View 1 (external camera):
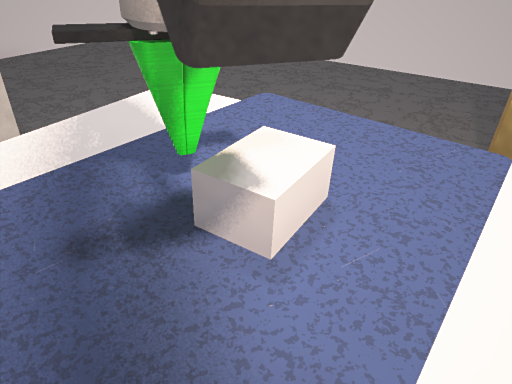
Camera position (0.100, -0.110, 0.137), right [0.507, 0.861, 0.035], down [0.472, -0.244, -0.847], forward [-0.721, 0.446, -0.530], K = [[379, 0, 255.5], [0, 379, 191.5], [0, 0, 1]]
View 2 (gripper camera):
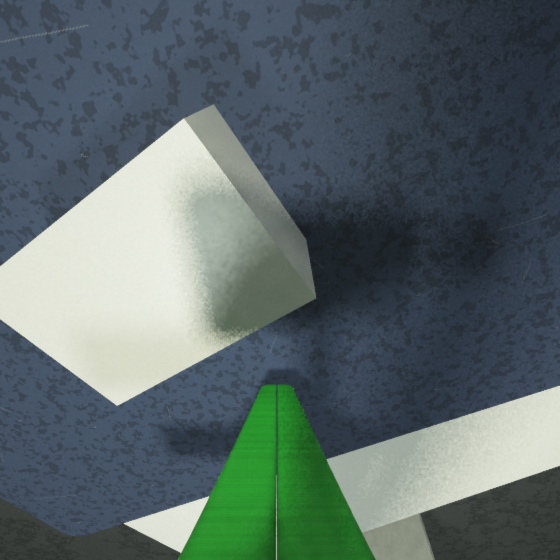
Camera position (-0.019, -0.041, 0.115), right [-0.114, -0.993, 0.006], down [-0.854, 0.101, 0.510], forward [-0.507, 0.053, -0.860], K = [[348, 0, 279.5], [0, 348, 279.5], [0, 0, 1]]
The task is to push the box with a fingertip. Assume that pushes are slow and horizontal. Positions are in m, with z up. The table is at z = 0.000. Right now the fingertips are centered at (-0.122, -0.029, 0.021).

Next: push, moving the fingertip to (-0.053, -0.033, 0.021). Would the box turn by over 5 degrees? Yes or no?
Yes
